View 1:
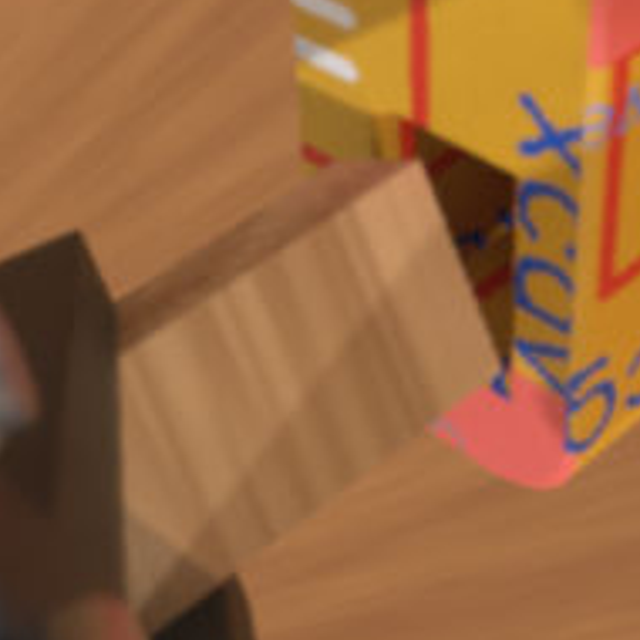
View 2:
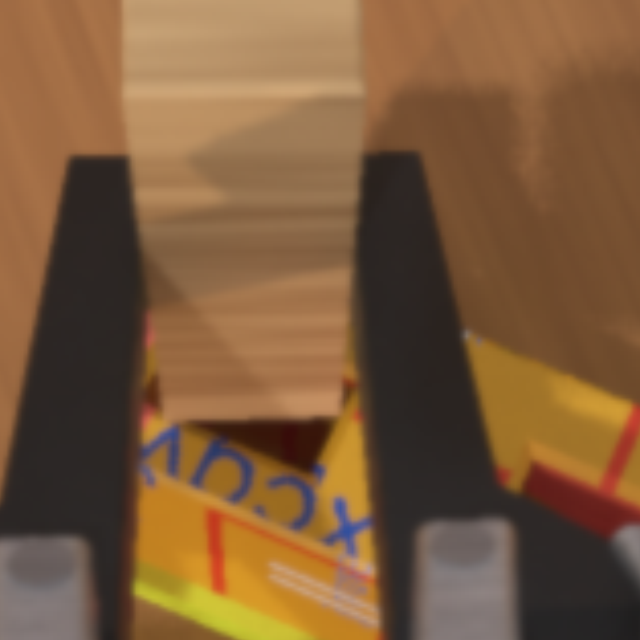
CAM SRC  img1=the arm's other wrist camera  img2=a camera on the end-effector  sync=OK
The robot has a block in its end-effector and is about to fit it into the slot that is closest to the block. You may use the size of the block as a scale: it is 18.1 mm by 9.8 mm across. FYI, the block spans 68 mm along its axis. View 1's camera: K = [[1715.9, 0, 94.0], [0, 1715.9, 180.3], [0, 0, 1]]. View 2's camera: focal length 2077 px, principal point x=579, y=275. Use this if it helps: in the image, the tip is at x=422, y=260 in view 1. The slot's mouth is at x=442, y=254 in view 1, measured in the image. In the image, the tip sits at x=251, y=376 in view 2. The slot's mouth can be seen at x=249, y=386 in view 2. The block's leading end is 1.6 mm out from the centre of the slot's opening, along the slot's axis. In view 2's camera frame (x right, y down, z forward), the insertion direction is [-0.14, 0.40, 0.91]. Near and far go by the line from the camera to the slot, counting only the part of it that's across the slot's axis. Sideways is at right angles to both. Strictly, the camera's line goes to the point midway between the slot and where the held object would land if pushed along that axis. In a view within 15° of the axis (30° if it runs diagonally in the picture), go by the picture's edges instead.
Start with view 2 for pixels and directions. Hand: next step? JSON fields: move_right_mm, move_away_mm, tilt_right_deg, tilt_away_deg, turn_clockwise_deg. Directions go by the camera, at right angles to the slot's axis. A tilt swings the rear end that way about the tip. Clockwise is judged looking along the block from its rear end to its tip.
{"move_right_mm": -0.3, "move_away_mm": -0.5, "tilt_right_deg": 0, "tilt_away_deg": -1, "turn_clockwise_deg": 27}
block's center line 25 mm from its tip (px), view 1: x=179, y=428
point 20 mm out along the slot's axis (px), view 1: x=256, y=385
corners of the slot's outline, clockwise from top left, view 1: x=384, y=121, x=504, y=184, x=499, y=382, x=389, y=314
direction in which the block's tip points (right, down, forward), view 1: [0.78, -0.46, 0.43]
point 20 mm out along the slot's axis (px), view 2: x=247, y=314
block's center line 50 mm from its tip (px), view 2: x=246, y=152
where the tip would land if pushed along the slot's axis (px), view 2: x=251, y=382
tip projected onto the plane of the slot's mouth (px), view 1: x=436, y=250
